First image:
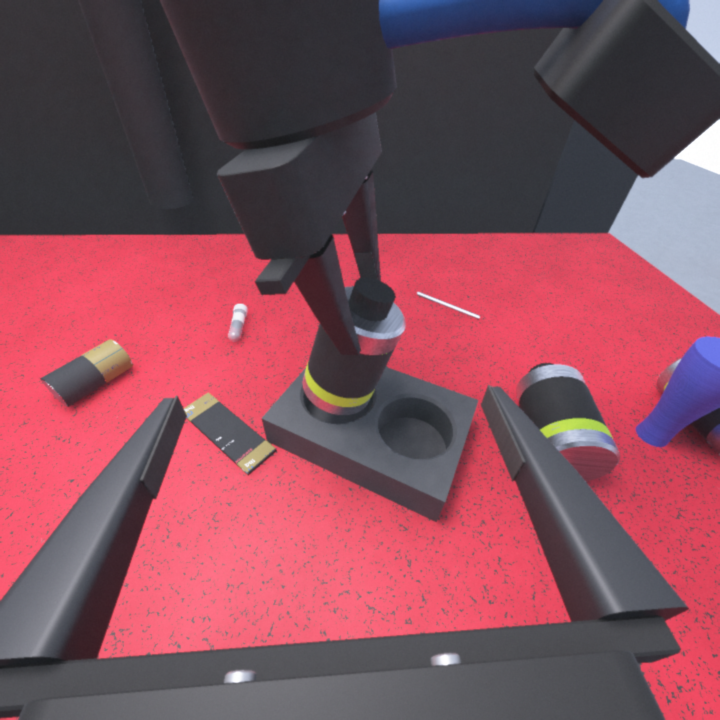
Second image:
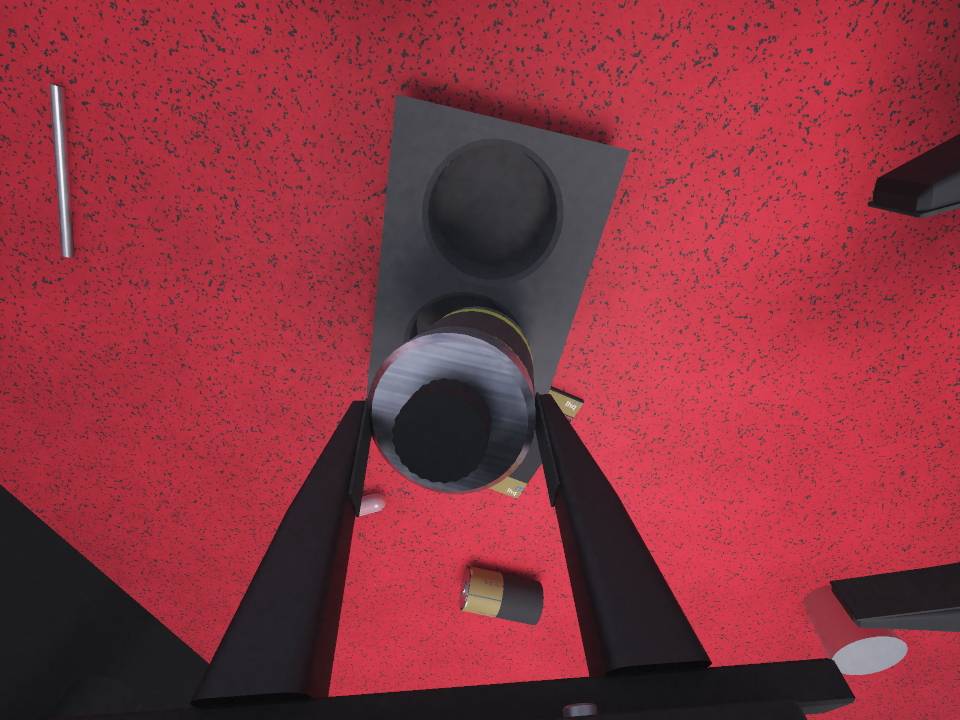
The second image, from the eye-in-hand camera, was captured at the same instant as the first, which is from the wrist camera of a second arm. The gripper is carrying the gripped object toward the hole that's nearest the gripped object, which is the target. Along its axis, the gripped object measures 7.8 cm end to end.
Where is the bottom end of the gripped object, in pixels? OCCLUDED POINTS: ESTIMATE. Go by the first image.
(336, 389)
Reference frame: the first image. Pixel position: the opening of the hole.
(338, 393)
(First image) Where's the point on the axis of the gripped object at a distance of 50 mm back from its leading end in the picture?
(359, 330)
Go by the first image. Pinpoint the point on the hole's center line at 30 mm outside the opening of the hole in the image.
(338, 361)
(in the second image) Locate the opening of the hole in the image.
(464, 350)
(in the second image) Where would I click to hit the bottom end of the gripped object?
(477, 361)
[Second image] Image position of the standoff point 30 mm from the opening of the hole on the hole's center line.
(460, 387)
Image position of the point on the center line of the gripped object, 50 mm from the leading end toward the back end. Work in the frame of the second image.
(457, 400)
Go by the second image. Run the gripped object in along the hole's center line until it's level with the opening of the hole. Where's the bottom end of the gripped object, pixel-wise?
(477, 350)
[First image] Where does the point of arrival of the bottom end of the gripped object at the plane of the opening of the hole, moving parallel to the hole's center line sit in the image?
(336, 399)
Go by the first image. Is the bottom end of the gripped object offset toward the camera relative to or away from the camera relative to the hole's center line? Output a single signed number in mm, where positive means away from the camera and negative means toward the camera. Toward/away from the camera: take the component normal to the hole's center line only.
-5.5
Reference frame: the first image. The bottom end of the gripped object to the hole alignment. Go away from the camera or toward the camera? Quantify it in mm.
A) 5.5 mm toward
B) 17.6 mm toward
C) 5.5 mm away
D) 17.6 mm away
C
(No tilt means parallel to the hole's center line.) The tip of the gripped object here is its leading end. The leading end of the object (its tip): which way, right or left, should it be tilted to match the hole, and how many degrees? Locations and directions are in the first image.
Right, 16°
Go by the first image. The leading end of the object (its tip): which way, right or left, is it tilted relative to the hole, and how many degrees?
Left, 16°
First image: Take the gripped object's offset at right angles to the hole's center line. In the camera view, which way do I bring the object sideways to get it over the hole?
To the right
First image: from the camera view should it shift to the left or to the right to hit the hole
to the right
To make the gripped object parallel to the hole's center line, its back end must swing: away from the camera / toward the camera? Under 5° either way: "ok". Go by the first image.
ok
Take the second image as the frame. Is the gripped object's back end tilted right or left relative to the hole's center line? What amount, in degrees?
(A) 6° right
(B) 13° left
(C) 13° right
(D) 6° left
D
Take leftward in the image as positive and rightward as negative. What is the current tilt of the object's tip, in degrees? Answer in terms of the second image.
-6°
